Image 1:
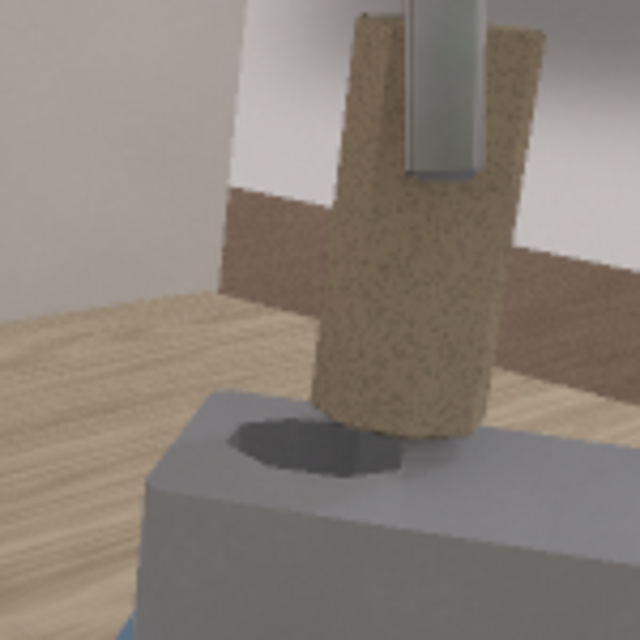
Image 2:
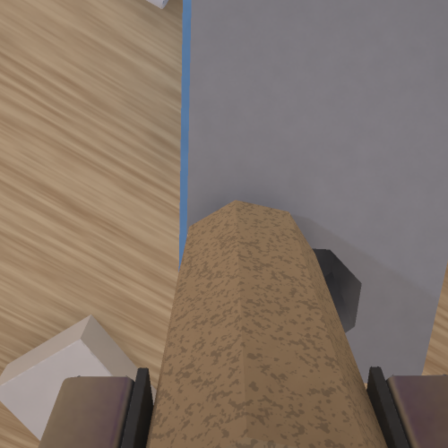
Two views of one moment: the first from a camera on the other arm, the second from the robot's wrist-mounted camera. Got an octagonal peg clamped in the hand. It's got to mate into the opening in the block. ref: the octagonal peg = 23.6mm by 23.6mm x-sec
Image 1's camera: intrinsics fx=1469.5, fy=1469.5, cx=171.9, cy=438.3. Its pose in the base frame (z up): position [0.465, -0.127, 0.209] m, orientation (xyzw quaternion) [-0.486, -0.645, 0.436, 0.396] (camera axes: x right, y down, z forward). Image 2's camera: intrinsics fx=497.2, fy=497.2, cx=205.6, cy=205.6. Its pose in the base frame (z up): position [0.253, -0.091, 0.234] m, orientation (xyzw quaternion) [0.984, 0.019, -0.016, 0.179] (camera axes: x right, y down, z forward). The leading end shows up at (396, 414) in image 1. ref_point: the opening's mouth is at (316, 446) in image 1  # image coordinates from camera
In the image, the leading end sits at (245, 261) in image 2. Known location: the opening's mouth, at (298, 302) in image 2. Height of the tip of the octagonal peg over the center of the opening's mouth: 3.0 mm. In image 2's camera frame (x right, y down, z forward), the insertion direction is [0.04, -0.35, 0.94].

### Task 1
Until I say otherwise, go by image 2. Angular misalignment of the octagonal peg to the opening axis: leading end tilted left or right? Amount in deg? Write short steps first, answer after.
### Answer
Leading end at (245, 261)
30 mm back along its center line: (254, 366)
If it were straight, that would be at (254, 366)
The difference has a component of 0.0 px right
At about 7.66 px/mm, that's 0.0 / 7.66 = 0.0 mm
Its back end leans asin(0.0 / 30) = 0° that way
Final answer: 0 deg

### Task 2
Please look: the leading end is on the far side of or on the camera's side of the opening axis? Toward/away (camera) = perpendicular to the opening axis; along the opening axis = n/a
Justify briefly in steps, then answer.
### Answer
Image 2: leading end at (245, 261), opening at (298, 302)
Image 1: leading end at (396, 414), opening at (316, 446)
Let g be the gap along the axis, d the offset away from image 2's camera, and s the offset to the right in image 2
s ≈ -8.5 mm
In image 2 it looks -9.3 mm out along the axis: 0.54 g + 0.84 d + 0.07 s = -9.3
In image 1 it looks 6.0 mm out along the axis: 0.95 g - 0.04 d - 0.3 s = 6.0
Solving: g = 3.1 mm, d = -12.4 mm
Final answer: Camera's side

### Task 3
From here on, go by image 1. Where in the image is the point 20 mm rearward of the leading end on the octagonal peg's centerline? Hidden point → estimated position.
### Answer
(415, 278)

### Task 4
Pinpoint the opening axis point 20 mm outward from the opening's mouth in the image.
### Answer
(333, 306)

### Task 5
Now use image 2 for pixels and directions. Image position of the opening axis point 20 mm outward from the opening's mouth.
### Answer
(314, 368)

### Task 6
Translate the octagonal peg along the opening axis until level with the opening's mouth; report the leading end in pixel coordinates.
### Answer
(245, 254)

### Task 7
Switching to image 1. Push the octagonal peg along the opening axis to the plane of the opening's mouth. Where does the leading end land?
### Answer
(394, 434)
